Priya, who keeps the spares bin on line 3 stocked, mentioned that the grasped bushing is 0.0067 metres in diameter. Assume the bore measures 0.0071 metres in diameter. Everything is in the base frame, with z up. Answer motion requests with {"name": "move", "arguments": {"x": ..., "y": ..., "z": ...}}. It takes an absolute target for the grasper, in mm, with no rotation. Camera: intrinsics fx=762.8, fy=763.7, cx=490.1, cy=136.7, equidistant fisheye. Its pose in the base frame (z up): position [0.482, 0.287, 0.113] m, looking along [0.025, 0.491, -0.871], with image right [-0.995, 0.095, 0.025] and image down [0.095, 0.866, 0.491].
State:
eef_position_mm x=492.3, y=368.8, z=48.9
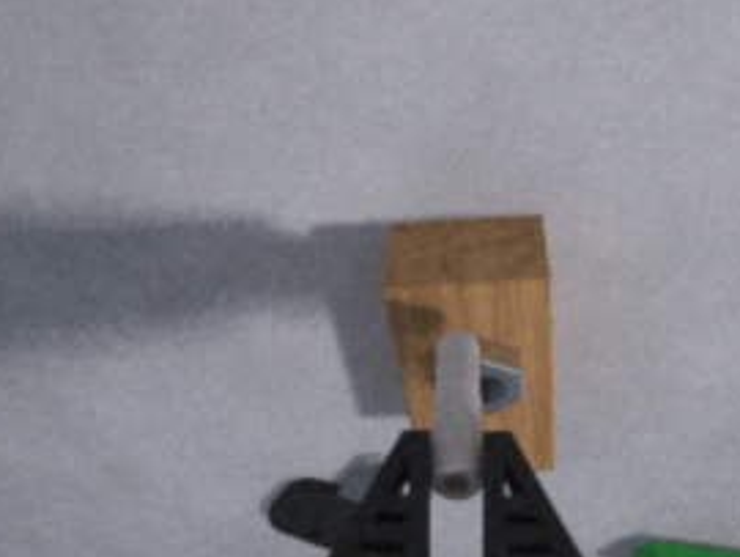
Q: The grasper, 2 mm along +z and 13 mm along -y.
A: {"name": "move", "arguments": {"x": 492.3, "y": 355.8, "z": 50.9}}

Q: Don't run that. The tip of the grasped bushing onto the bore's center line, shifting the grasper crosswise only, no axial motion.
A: {"name": "move", "arguments": {"x": 489.0, "y": 380.6, "z": 48.9}}
